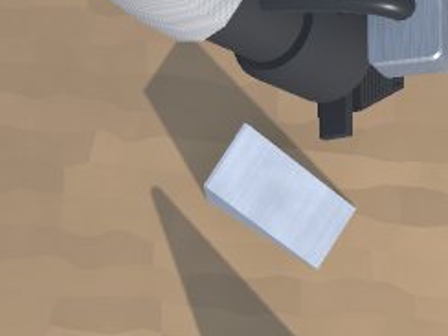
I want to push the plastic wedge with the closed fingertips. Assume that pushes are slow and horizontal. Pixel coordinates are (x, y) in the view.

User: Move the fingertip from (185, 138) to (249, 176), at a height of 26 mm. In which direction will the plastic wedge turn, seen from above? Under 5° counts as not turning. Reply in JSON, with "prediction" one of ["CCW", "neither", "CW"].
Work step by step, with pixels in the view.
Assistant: In the view, it goes mostly right.
The center of mass is at (265, 190).
The push's line passes through the center of mass.
Pushing right, through the center of mass, slides it with almost no turn.
Answer: {"prediction": "neither"}
